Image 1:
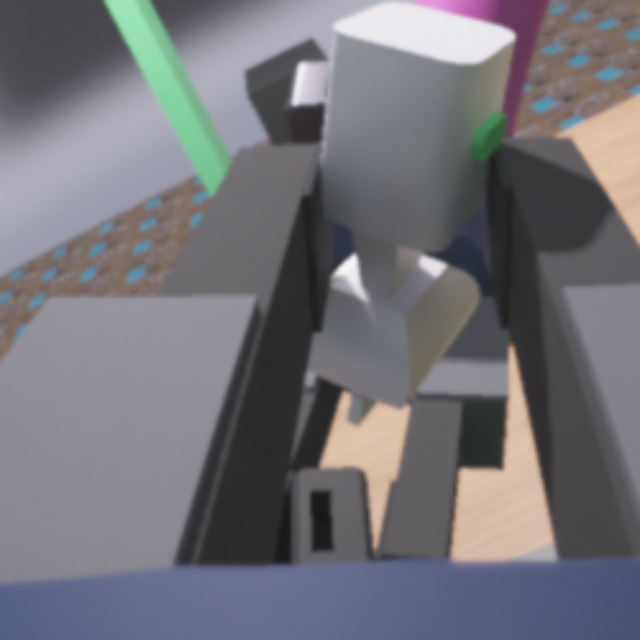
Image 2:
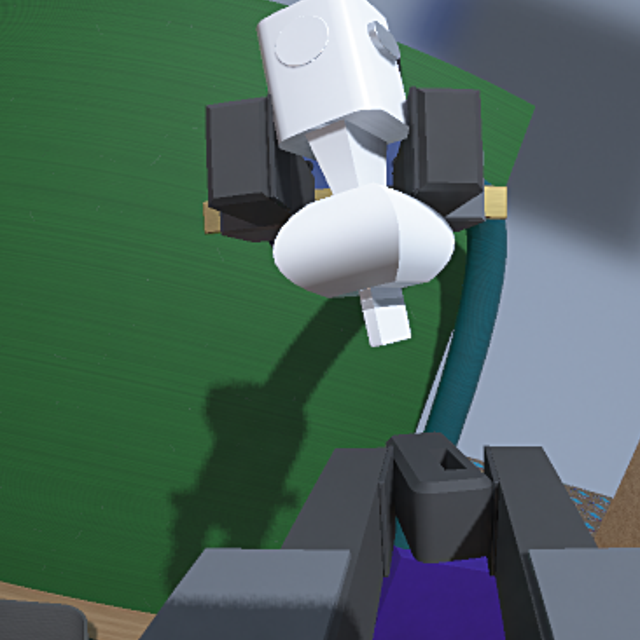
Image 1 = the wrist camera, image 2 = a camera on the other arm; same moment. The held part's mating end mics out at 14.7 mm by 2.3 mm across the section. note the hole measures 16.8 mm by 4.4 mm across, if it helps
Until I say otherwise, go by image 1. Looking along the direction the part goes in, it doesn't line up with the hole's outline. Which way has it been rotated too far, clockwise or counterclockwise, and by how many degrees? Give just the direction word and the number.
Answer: clockwise 31
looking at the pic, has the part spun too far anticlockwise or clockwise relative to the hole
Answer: clockwise
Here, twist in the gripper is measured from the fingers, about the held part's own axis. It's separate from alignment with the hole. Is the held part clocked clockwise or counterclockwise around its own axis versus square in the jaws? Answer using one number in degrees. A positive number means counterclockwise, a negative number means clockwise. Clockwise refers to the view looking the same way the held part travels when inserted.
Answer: -25
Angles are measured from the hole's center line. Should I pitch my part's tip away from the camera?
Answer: No.
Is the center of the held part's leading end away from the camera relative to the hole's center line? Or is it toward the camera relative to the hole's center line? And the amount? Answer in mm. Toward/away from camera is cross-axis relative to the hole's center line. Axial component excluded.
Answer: away, 5.4 mm
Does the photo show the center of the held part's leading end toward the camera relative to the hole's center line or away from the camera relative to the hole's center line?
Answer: away
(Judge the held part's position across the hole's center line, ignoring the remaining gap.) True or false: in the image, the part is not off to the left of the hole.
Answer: True
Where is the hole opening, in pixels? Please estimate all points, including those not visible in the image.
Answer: (321, 519)
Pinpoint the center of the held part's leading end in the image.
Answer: (370, 402)
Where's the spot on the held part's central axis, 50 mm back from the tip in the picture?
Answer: (408, 157)
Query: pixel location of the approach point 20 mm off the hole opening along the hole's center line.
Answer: (313, 448)
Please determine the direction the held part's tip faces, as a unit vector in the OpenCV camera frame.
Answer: [-0.11, 0.86, 0.50]
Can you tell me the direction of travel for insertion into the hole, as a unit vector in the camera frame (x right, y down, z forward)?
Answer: [0.05, 0.89, 0.46]
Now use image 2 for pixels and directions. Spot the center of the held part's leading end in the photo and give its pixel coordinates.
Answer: (392, 342)
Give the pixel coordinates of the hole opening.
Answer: (446, 458)
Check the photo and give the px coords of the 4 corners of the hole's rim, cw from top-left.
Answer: (428, 449), (446, 448), (466, 468), (445, 470)
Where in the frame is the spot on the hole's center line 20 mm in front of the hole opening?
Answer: (443, 364)
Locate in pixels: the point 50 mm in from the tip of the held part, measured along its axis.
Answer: (340, 102)
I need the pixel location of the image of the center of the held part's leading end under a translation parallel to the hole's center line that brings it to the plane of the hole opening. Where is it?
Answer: (398, 470)
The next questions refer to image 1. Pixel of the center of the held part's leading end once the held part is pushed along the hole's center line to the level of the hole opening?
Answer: (375, 496)
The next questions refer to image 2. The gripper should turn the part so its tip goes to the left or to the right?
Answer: So the tip goes to the left.
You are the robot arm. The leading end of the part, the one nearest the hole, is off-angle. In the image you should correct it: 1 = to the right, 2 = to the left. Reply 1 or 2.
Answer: 2
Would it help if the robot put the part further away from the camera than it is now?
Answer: Yes
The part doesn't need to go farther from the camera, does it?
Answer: Yes, it does.
